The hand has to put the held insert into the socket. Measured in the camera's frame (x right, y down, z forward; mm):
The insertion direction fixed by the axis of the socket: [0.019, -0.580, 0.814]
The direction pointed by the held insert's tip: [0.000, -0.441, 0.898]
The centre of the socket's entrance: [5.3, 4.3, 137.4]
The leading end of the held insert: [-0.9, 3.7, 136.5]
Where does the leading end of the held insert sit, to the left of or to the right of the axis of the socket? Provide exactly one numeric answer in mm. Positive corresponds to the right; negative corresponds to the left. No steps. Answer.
-6
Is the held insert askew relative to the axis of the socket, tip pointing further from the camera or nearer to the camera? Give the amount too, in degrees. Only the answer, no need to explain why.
9 deg further
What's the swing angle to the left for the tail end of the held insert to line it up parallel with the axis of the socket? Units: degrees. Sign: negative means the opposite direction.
1
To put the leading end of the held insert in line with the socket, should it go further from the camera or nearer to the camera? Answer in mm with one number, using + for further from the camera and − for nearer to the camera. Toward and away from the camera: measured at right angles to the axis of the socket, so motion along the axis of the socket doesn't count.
1
